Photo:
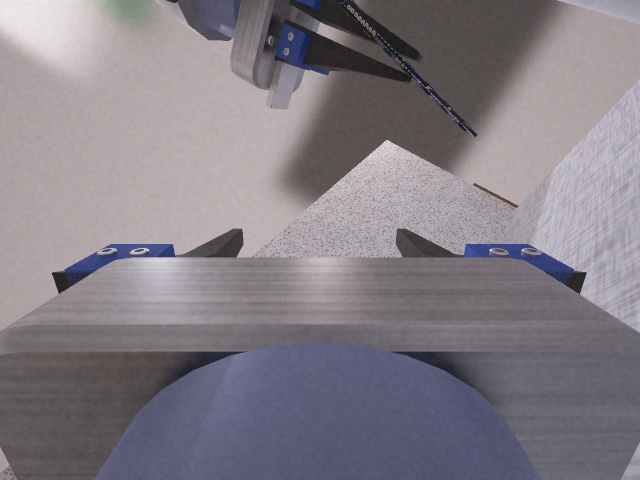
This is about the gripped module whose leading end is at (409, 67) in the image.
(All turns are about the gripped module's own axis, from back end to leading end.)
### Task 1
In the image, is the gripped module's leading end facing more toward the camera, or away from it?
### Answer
toward
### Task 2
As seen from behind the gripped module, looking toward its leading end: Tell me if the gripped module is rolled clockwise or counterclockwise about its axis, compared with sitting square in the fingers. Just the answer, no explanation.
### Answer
counterclockwise
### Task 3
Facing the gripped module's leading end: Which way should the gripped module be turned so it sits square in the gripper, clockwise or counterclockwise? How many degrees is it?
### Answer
17° counterclockwise
